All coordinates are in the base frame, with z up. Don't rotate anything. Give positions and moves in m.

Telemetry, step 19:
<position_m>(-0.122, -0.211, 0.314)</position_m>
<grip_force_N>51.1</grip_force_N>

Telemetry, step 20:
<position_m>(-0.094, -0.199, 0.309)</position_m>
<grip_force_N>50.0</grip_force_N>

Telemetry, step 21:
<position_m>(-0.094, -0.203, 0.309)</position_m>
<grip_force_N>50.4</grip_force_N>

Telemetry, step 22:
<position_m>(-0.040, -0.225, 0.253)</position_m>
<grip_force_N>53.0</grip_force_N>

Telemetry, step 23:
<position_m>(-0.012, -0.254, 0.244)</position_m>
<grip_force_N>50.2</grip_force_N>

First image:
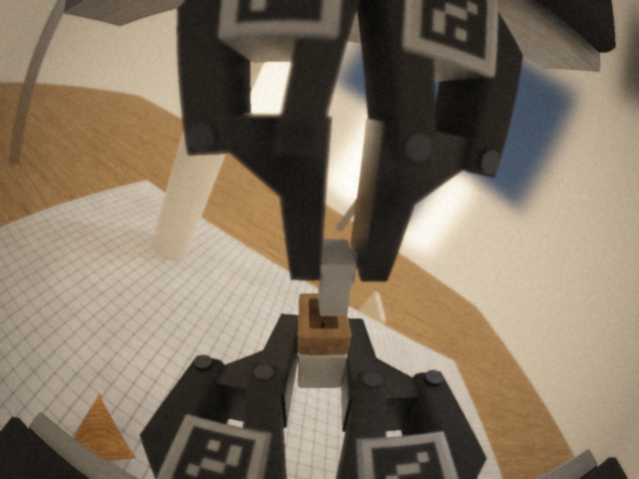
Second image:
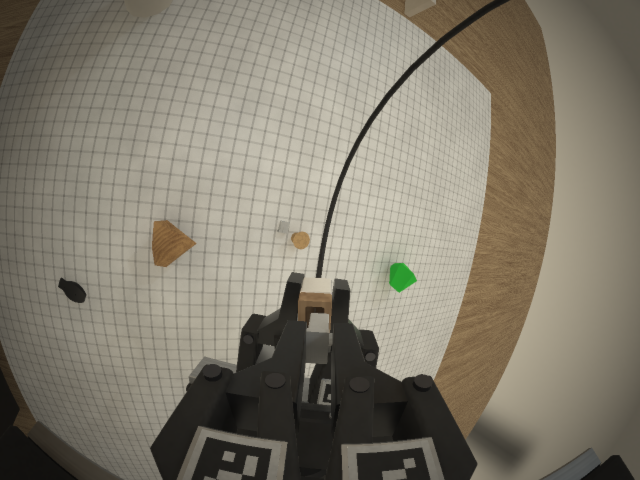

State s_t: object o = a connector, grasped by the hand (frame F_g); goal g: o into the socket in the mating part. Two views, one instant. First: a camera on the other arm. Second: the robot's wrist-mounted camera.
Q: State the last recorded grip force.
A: 50.2 N
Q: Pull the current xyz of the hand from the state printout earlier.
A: (-0.012, -0.254, 0.244)
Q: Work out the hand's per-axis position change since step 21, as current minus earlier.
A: (0.082, -0.051, -0.065)
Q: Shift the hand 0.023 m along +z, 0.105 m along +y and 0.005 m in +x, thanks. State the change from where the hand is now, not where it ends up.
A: (0.005, 0.105, 0.023)
